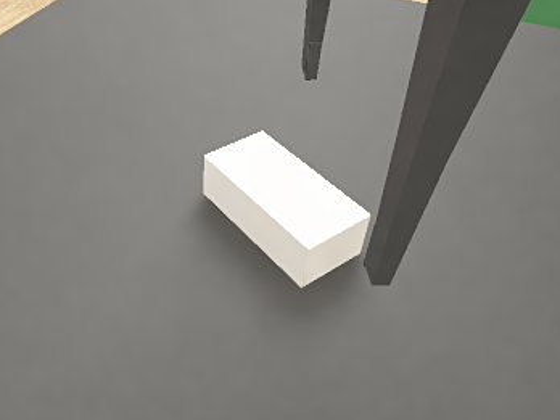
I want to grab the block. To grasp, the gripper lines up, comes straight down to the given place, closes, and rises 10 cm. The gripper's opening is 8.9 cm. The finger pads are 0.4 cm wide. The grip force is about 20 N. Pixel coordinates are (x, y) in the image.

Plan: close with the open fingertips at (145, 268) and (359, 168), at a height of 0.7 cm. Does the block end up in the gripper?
Yes
